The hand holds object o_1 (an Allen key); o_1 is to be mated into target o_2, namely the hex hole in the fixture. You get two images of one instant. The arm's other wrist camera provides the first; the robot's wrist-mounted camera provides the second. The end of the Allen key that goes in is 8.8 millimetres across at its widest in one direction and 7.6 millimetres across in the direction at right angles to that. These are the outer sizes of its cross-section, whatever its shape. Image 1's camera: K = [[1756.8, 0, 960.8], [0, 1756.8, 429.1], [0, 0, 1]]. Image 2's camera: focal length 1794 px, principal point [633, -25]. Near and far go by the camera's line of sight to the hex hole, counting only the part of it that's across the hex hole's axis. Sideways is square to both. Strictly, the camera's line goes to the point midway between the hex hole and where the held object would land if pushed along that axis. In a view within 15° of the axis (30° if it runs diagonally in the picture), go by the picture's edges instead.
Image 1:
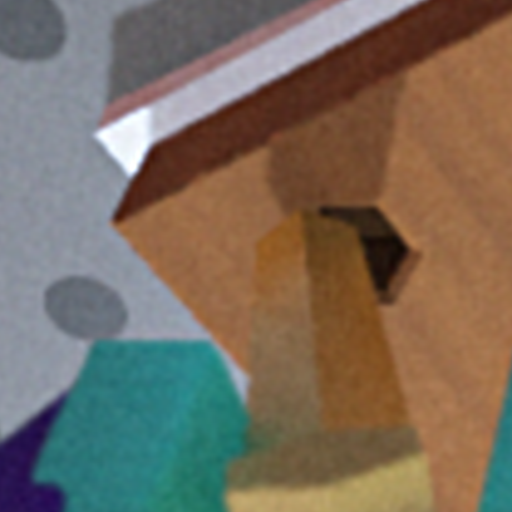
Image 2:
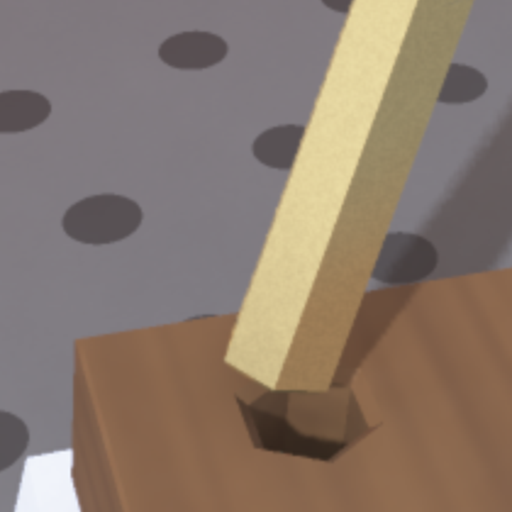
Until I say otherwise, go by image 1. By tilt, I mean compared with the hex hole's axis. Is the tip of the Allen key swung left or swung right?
It's swung left.

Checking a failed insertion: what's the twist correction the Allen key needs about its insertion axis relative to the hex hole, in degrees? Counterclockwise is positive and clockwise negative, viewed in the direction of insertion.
24°

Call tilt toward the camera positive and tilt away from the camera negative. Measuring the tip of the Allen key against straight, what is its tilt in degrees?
-21°
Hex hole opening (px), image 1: [353, 254]
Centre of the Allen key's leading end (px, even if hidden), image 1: [311, 260]
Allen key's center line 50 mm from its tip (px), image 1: [329, 409]
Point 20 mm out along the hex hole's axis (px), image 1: [321, 385]
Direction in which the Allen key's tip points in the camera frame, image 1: [-0.35, -0.25, 0.90]
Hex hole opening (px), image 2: [309, 407]
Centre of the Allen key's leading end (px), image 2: [276, 368]
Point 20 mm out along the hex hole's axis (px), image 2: [334, 190]
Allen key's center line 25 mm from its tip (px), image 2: [391, 56]
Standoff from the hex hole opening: 2.4 mm
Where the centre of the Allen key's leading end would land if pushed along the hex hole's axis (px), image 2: [273, 393]
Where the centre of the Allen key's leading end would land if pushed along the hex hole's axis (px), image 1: [315, 246]
